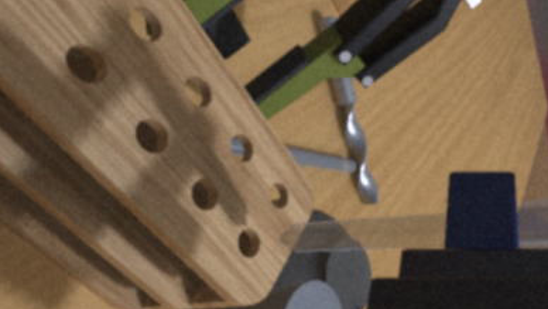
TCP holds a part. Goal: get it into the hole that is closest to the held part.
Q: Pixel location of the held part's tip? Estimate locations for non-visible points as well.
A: (281,238)
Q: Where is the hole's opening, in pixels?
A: (249,242)
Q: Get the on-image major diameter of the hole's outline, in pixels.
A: 29
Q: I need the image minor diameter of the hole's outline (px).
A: 22
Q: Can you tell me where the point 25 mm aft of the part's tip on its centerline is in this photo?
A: (341,235)
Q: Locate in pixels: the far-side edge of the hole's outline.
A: (260,241)
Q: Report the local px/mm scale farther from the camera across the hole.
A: 2.4
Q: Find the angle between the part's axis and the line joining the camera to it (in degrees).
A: 38.4
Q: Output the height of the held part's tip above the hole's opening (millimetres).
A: 12
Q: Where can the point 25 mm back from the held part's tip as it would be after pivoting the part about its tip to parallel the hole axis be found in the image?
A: (352,230)
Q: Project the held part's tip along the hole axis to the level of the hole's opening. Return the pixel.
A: (250,242)
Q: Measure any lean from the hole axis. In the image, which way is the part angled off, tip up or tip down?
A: Tip up
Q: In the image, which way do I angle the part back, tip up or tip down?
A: Tip down
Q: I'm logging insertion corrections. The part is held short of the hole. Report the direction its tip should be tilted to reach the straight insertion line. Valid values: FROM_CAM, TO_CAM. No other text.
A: TO_CAM
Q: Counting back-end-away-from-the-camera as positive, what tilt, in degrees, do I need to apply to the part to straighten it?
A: 11.6 degrees
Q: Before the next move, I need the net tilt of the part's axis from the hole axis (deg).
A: 11.9
